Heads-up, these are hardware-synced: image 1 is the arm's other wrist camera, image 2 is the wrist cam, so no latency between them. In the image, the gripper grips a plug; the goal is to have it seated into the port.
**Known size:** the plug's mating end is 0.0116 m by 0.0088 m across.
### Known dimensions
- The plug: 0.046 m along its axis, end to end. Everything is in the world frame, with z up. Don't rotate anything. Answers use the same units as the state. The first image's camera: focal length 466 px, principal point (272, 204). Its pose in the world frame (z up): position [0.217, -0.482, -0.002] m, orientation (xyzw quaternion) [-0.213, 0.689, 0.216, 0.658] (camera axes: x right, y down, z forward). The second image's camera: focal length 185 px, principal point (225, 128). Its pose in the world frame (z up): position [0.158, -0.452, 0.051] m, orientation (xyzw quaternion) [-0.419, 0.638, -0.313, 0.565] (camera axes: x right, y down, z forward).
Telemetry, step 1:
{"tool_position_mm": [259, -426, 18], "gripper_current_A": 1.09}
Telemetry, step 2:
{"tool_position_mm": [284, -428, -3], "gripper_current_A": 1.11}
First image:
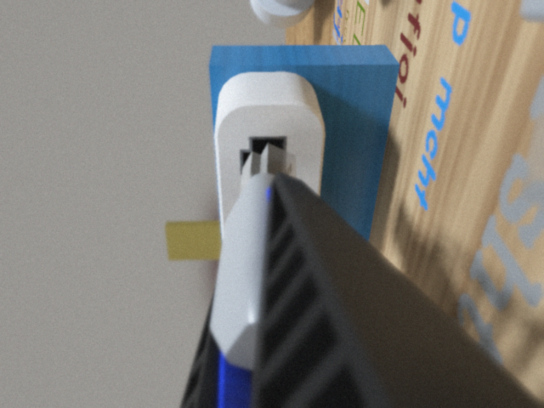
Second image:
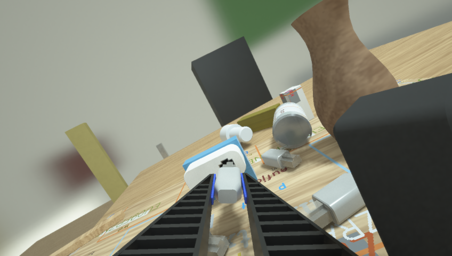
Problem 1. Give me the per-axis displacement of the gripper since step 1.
[25, -2, -21]
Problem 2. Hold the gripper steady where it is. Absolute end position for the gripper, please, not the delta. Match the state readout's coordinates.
[284, -428, -3]
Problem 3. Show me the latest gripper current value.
1.11 A
